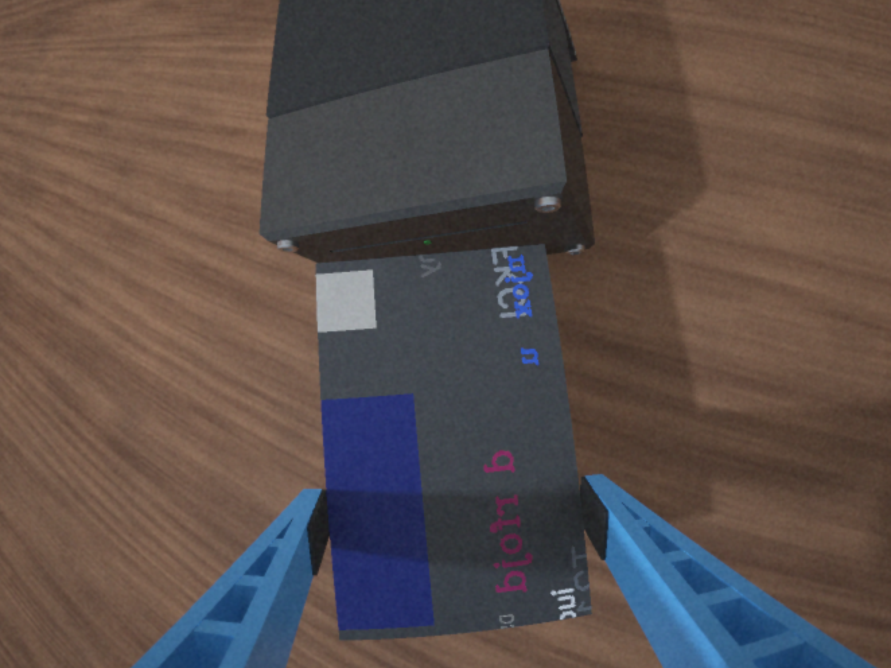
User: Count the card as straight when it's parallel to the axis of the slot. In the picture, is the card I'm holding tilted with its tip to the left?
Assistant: Yes
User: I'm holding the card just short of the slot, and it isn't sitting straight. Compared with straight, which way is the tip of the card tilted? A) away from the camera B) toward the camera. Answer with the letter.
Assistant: A
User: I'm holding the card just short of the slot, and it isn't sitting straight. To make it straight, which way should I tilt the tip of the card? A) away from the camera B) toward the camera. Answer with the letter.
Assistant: B
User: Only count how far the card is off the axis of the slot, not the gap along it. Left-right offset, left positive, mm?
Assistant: -2 mm
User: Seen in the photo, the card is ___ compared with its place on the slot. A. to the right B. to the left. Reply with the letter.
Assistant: A
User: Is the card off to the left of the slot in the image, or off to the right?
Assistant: It's off to the right.
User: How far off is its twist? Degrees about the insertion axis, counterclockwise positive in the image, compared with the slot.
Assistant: -22
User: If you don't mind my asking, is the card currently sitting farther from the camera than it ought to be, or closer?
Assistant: closer
